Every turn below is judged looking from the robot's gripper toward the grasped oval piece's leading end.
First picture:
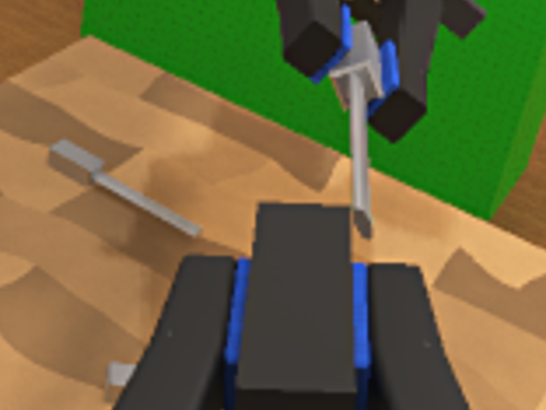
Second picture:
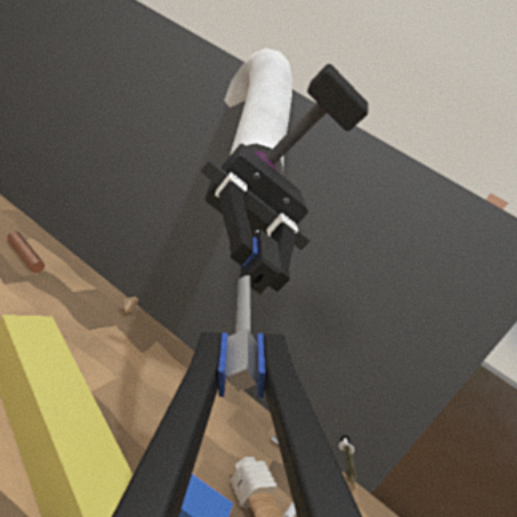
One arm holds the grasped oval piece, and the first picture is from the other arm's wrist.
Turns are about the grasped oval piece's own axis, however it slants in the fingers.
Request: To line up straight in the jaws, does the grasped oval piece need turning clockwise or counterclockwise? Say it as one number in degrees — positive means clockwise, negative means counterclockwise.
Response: 29
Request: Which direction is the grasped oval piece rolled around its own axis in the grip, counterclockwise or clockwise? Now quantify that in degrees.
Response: 29 degrees counterclockwise
